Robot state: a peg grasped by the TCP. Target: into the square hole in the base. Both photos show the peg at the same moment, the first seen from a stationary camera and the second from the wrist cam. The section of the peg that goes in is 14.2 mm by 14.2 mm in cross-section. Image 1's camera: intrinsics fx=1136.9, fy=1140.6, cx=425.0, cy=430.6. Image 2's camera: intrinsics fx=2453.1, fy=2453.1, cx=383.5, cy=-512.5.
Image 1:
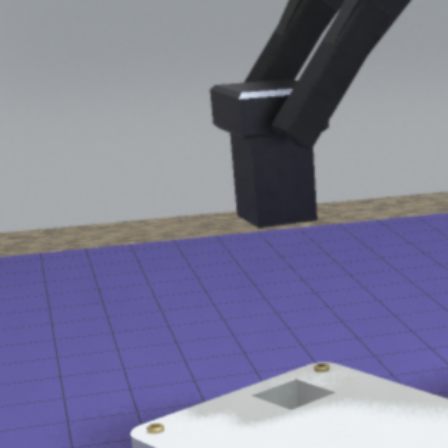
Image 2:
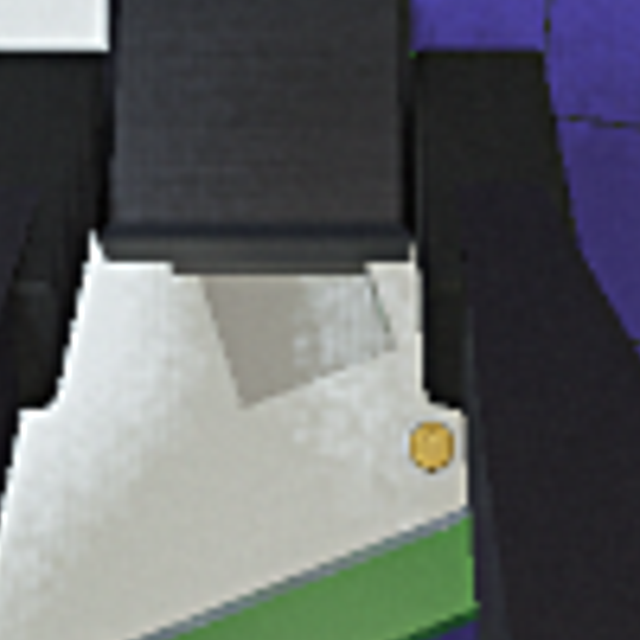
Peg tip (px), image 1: x=276, y=218
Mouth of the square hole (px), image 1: x=293, y=394
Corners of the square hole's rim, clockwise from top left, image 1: x=251, y=395, x=296, y=379, x=336, y=392, x=291, y=410
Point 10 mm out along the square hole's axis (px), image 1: x=291, y=355
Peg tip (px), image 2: x=271, y=177
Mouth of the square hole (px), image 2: x=293, y=298
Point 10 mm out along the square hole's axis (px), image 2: x=290, y=278
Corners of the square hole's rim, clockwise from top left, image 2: x=189, y=248, x=342, y=191, x=398, y=349, x=242, y=409
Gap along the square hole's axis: 43 mm
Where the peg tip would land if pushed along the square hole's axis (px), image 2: x=286, y=283
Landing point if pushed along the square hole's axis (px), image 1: x=289, y=395
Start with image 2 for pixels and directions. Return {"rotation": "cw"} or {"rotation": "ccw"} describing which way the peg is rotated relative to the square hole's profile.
{"rotation": "cw"}
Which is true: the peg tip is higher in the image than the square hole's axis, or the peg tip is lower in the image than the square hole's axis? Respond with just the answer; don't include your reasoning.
Higher
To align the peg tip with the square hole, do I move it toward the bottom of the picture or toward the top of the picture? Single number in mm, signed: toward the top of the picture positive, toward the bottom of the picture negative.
-1
